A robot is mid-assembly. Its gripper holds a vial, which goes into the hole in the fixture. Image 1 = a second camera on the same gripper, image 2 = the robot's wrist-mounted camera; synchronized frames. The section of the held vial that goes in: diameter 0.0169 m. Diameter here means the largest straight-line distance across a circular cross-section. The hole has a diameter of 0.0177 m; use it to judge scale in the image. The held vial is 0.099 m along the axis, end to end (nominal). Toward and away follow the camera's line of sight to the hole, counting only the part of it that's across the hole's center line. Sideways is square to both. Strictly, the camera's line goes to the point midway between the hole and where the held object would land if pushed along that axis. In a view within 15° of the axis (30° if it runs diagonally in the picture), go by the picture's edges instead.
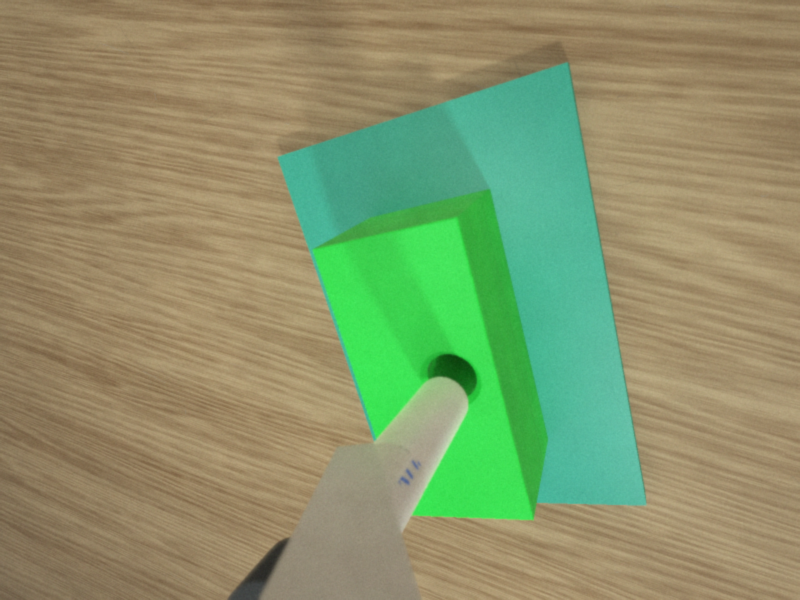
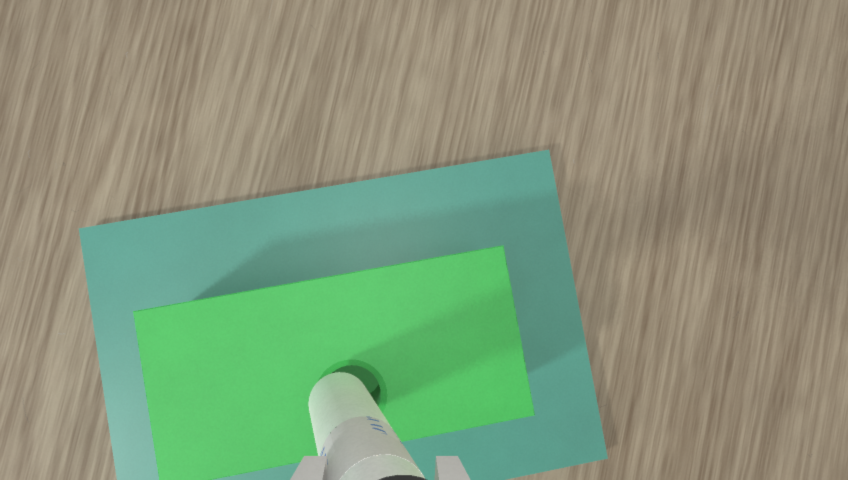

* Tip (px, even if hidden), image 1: [443, 400]
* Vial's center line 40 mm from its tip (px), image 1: [403, 458]
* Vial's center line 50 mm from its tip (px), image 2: [362, 459]
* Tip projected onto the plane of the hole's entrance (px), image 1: [450, 387]
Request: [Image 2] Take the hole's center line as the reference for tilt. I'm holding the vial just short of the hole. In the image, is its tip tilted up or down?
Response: Up
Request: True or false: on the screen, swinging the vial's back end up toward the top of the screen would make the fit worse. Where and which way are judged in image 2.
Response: False
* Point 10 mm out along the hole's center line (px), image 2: [349, 403]
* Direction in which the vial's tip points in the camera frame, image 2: [-0.23, 0.02, 0.97]
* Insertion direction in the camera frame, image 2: [-0.06, 0.06, 1.00]
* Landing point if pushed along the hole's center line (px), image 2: [340, 395]
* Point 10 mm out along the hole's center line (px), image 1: [441, 395]
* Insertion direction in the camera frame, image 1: [0.35, -0.36, 0.86]
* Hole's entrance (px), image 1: [450, 379]
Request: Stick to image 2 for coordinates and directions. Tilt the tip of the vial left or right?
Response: Right
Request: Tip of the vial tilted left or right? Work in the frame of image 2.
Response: Left
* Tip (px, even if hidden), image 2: [338, 401]
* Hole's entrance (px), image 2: [351, 396]
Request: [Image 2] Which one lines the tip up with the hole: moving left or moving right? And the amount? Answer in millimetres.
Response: Right, 3 mm
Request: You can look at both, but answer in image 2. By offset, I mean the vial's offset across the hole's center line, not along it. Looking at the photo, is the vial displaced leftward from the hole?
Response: Yes
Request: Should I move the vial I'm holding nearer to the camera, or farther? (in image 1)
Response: I should move it nearer.
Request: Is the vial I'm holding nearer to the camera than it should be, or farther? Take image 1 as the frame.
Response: It's farther than it should be.
